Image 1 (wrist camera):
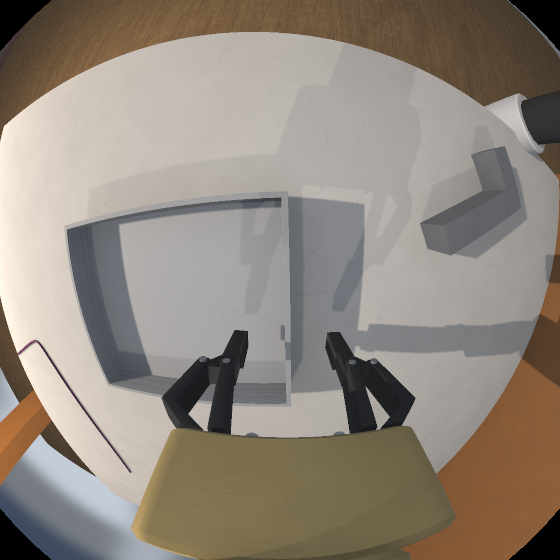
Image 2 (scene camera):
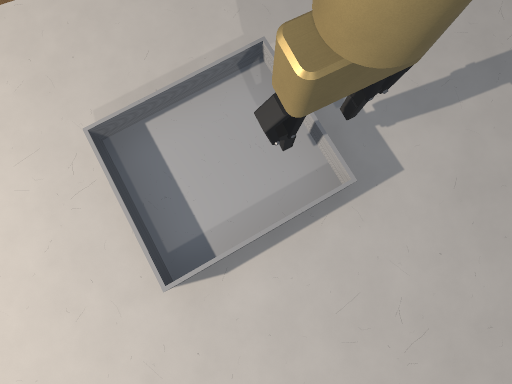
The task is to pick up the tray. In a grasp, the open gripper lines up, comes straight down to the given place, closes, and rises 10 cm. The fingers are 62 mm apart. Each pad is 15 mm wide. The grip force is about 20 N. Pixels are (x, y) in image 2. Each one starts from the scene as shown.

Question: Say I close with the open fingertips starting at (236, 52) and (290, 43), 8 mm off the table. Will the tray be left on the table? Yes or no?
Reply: Yes

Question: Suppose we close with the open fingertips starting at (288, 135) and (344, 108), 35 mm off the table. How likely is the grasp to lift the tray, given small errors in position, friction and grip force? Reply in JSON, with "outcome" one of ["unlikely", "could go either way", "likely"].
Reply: {"outcome": "unlikely"}

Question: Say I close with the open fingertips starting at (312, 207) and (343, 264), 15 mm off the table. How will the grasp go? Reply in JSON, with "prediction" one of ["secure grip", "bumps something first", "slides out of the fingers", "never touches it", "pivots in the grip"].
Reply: {"prediction": "bumps something first"}

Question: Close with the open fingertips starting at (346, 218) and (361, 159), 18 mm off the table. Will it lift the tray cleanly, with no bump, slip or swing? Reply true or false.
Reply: false

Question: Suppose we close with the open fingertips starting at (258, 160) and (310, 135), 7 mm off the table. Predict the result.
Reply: A finger hits the tray on the way in.
